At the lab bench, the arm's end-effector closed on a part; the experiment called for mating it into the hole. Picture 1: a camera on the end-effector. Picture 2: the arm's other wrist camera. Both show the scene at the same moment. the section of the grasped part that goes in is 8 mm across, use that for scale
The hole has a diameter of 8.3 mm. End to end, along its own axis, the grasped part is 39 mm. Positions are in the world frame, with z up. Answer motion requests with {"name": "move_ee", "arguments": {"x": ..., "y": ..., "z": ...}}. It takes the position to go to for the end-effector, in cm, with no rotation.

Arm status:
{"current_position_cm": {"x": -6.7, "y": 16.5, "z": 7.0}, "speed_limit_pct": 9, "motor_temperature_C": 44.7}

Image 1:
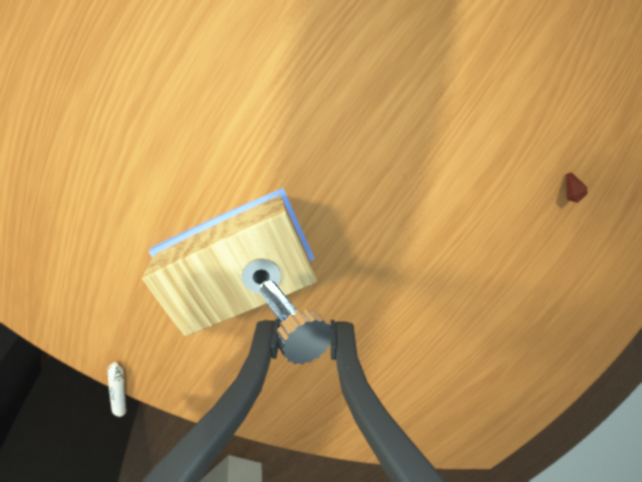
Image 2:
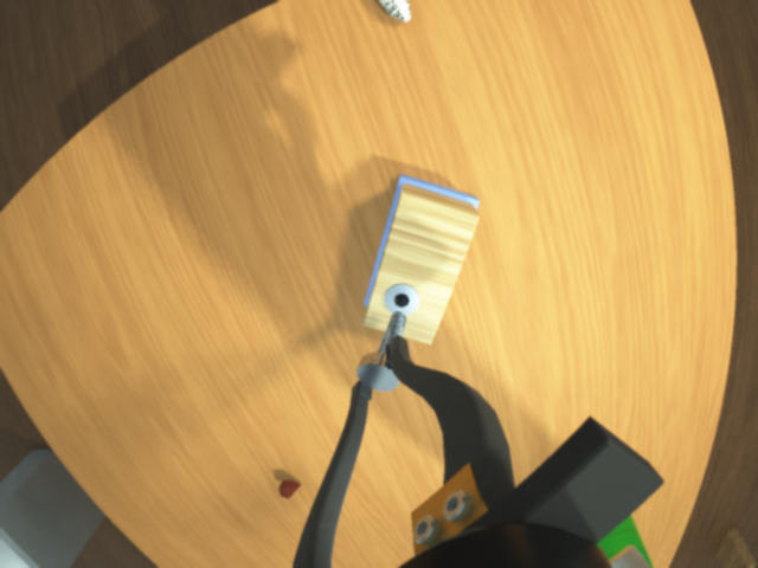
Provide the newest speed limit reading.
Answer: 9%

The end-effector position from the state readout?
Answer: {"x": -6.7, "y": 16.5, "z": 7.0}
